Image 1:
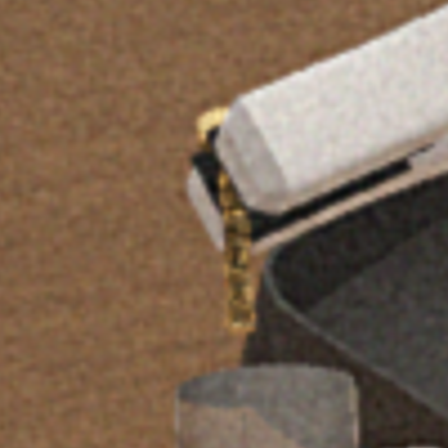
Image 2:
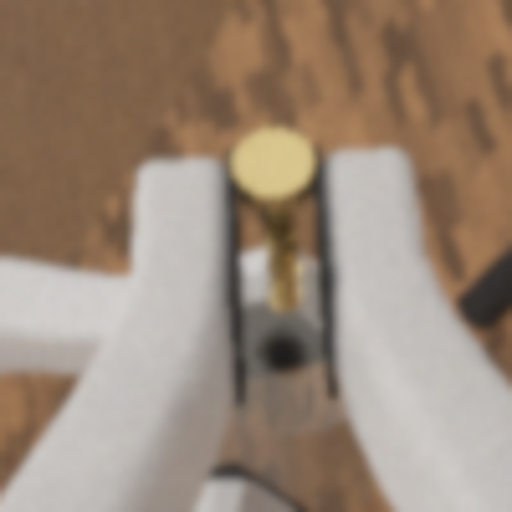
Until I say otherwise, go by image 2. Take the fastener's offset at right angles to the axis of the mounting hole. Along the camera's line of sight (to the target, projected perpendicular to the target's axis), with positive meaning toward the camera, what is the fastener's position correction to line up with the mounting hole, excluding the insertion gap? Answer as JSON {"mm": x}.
{"mm": 2.1}
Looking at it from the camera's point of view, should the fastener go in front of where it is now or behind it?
front
